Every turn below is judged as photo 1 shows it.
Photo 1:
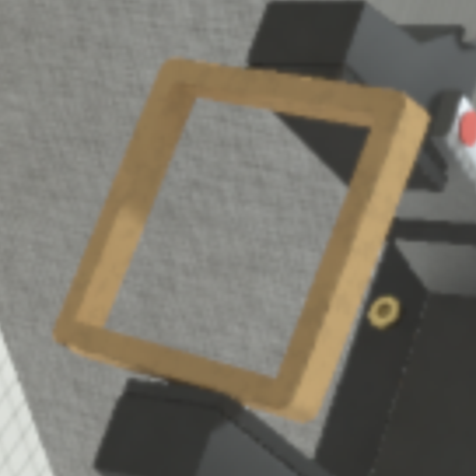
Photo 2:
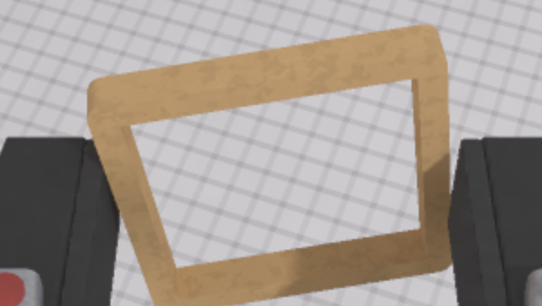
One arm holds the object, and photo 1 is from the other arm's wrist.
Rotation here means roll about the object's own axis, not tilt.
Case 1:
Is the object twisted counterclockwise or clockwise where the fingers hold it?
clockwise

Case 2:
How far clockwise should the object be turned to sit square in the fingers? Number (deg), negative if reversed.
-7.1

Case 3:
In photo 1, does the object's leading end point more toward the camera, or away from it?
toward

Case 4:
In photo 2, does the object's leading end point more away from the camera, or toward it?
away
